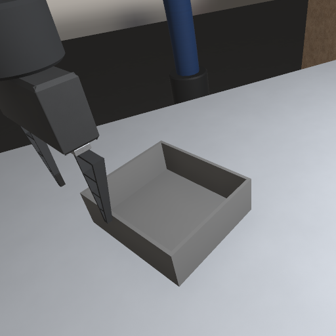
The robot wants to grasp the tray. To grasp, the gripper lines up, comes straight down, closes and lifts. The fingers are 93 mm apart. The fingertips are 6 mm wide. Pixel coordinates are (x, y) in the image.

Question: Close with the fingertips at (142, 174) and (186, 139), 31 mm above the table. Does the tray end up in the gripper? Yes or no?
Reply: Yes
